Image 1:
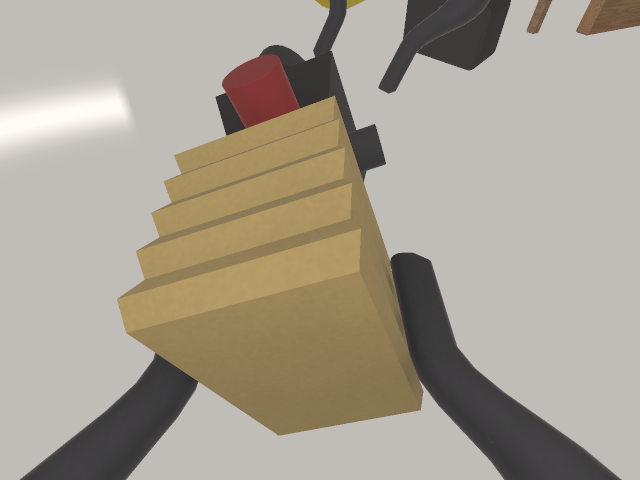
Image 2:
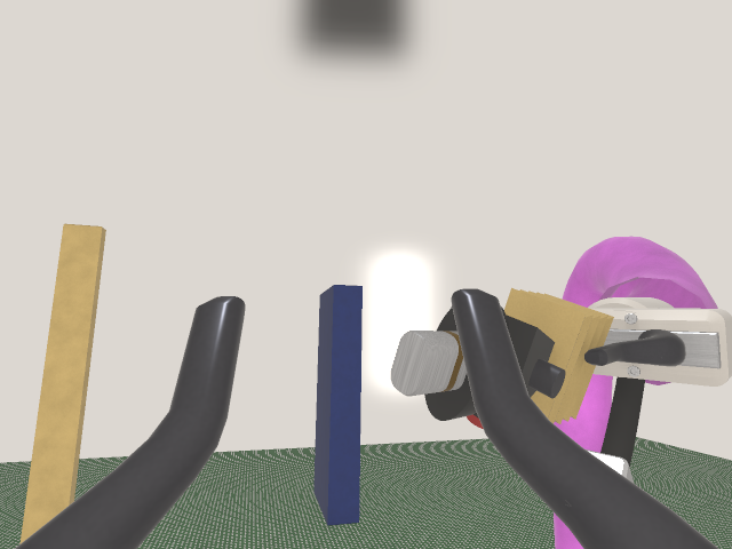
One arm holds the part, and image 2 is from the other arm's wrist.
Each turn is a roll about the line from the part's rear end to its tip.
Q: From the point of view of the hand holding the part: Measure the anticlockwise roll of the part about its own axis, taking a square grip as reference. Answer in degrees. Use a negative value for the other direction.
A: 20
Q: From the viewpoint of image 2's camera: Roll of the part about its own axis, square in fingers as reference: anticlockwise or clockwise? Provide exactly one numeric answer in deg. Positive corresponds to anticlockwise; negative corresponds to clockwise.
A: -20
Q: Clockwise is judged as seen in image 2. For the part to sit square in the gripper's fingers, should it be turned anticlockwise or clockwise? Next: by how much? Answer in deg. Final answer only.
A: anticlockwise, 20°
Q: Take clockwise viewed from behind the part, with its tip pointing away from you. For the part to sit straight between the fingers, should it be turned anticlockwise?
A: no
